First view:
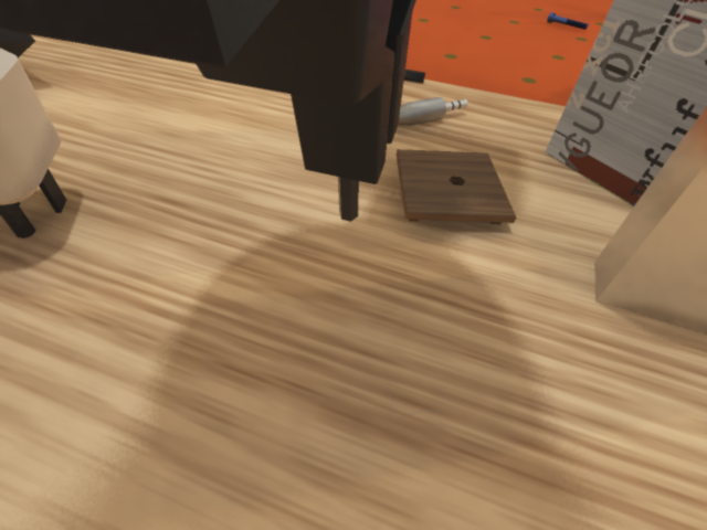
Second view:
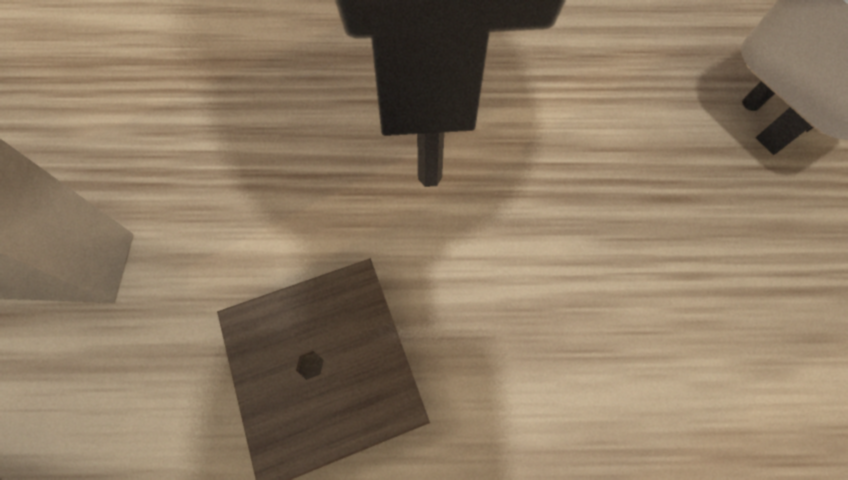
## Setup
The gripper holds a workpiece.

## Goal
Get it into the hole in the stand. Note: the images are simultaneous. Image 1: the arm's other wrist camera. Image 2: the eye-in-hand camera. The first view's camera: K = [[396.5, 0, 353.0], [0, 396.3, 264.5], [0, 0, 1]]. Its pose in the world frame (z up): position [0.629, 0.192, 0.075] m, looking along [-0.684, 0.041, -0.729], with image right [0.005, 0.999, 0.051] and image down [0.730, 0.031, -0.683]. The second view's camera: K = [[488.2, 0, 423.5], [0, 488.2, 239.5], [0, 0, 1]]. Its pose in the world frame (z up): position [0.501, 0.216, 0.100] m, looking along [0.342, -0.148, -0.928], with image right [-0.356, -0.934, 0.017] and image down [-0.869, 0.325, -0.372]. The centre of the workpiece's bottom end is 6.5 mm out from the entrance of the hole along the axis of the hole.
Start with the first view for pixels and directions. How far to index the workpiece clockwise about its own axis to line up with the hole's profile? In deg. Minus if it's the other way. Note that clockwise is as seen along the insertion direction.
-16

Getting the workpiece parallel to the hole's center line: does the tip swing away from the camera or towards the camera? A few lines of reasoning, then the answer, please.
Tip at (348, 214)
10 mm back along its center line: (348, 188)
If it were straight, that would be at (350, 183)
The difference has a component of 4.7 px towards the camera
At about 2.49 px/mm, that's 4.7 / 2.49 = 1.9 mm
Its tail end leans asin(1.9 / 10) = 11° that way, so its tip points away from the camera
Final answer: Towards

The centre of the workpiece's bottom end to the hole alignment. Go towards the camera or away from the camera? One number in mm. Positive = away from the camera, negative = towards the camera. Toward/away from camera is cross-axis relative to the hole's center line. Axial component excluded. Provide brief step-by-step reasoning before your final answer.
The first view: tip at (348, 214), hole at (457, 180)
The second view: tip at (430, 179), hole at (309, 365)
Let g be the gap along the axis, d the offset away from the first view's camera, and s the offset to the right in the first view
s ≈ -29.2 mm
In the first view it looks -14.8 mm out along the axis: 0.84 g + 0.54 d + 0.07 s = -14.8
In the second view it looks 1.6 mm out along the axis: 0.24 g - 0.63 d + 0.74 s = 1.6
Solving: g = 6.8 mm, d = -34.2 mm
Final answer: +34.2

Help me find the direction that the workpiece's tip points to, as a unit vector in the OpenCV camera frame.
[0.00, 0.54, 0.84]

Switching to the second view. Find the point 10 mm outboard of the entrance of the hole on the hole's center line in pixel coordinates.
(298, 357)

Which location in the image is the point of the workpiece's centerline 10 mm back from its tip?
(430, 146)

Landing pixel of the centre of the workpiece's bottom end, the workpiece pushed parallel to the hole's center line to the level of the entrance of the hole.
(429, 193)

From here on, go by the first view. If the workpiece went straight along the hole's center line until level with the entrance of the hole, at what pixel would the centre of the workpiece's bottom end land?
(347, 233)

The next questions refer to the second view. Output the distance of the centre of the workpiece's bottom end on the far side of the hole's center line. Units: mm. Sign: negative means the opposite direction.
+30.4

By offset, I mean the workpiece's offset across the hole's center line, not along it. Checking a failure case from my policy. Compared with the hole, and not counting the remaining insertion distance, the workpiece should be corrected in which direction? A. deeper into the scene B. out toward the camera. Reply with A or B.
B
